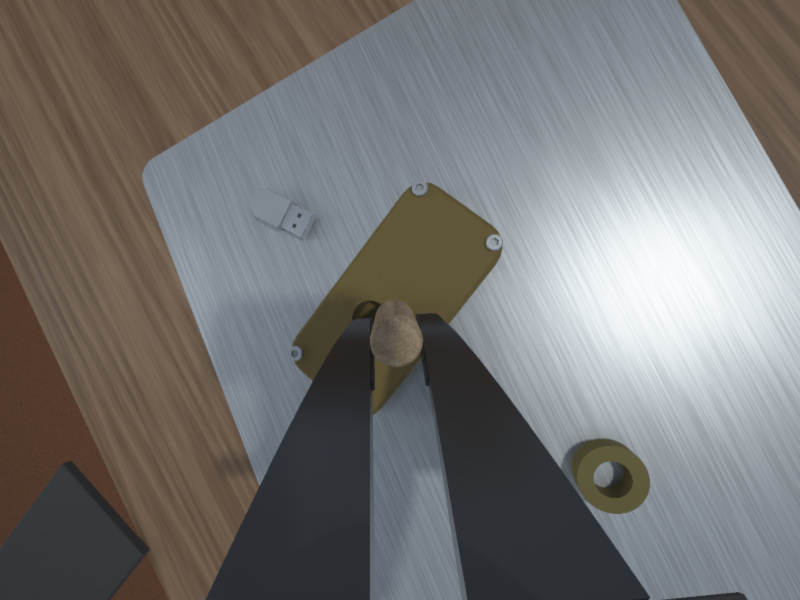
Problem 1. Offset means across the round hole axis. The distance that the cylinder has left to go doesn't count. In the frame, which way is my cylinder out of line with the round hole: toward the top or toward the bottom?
top

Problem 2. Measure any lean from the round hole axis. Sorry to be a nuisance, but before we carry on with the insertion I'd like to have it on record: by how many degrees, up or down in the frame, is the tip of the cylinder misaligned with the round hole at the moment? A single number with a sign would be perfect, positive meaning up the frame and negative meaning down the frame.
+7°

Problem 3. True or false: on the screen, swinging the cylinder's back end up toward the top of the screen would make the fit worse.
False

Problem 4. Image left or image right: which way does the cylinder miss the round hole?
Image right

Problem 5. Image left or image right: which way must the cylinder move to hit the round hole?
Image left

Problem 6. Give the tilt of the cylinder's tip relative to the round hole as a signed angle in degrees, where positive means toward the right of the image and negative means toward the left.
-12°

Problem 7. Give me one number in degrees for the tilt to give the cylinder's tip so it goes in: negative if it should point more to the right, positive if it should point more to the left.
-12°

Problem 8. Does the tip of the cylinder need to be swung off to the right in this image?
Yes.
